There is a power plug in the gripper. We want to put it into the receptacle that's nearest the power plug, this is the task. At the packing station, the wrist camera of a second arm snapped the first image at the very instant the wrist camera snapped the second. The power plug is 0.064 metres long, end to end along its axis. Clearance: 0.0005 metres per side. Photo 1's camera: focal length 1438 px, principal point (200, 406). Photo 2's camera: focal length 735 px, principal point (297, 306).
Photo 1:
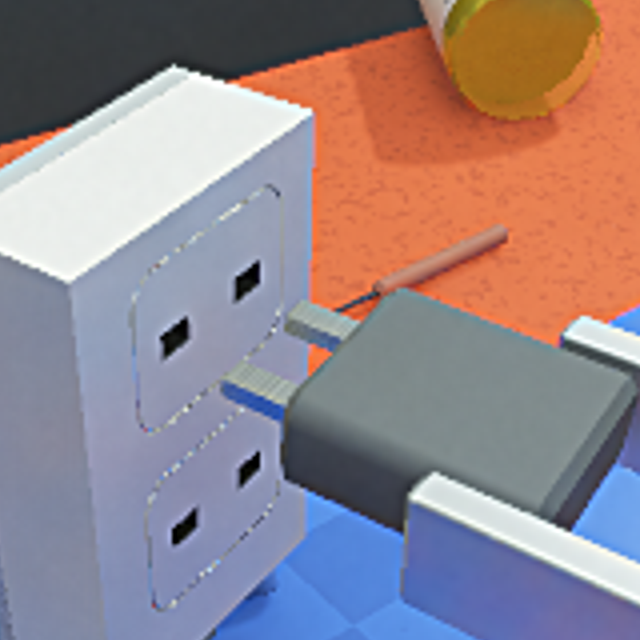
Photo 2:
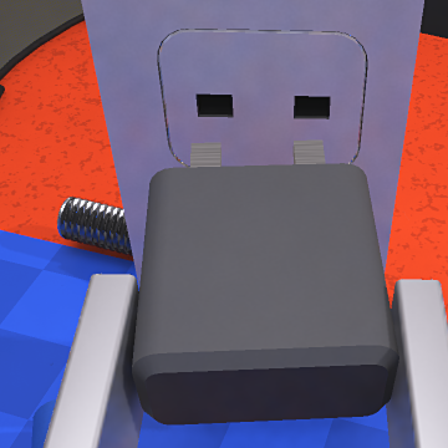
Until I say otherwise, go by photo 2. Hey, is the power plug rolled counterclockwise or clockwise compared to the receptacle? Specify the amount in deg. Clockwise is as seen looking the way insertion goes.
0°

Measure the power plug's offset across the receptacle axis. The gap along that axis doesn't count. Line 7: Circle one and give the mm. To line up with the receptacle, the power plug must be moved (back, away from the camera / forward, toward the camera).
Forward, toward the camera, 2.7 mm

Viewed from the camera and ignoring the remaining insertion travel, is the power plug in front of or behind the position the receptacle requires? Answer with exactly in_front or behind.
behind

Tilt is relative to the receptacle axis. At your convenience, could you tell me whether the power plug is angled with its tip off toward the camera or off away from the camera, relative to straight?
Toward

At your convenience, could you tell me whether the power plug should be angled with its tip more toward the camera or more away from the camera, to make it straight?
Away

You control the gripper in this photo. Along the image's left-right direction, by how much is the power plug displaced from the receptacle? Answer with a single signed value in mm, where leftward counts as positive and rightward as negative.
+0.7 mm
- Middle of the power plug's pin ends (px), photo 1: (261, 345)
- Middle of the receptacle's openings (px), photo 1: (212, 309)
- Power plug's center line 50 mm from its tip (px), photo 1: (513, 452)
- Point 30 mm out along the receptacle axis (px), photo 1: (347, 366)
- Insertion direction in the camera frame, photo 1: [-0.79, -0.37, 0.49]
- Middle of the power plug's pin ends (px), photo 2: (257, 147)
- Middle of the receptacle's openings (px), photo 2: (263, 106)
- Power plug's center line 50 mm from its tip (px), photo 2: (265, 330)
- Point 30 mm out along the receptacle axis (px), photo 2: (257, 189)
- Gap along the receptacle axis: 12.0 mm
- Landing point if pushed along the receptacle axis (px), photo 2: (259, 116)
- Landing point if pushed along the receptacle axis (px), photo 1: (209, 323)
